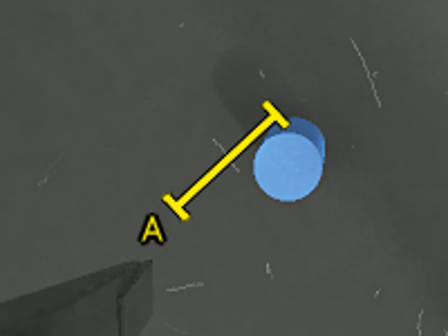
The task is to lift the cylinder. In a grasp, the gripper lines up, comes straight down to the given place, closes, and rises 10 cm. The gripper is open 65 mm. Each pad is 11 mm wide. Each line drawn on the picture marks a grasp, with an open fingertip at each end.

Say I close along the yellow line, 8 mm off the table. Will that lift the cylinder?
No.
